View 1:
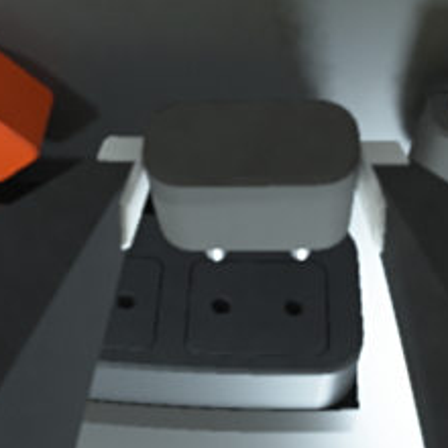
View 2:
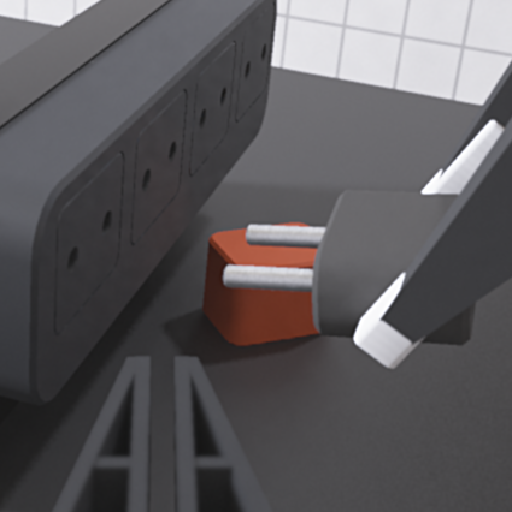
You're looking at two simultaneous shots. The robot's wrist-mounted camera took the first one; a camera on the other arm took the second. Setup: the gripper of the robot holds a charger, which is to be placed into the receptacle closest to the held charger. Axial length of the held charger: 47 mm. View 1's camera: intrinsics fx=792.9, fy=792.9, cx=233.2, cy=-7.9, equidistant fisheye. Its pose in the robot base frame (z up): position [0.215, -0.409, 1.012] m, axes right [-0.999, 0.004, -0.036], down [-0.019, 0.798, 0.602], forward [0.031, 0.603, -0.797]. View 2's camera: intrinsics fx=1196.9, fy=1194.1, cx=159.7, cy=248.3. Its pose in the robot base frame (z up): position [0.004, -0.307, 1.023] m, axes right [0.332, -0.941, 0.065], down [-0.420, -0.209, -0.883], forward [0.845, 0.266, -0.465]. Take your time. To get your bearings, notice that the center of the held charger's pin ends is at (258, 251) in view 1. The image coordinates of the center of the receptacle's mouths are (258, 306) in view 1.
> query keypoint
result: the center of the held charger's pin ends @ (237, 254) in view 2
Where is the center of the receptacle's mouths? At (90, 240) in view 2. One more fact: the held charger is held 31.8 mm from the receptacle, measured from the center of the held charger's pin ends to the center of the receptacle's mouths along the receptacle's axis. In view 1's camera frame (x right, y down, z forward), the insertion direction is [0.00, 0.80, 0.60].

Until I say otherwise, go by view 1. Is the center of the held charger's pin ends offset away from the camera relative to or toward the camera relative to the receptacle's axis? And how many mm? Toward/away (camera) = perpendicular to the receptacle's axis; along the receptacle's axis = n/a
Toward, 4 mm
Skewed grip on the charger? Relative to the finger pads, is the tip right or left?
Right
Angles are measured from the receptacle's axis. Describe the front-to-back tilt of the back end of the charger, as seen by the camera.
Leaning toward the camera
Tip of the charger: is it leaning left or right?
Right.
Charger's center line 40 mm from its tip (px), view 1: (252, 159)
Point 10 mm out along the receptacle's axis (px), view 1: (258, 286)
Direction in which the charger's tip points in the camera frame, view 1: [0.05, 0.69, 0.72]
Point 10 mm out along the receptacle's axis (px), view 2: (134, 250)
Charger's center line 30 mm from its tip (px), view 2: (386, 262)
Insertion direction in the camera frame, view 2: [-0.94, -0.21, 0.27]
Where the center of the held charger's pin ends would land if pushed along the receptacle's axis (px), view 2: (92, 223)
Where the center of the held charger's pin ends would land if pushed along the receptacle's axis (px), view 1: (255, 319)
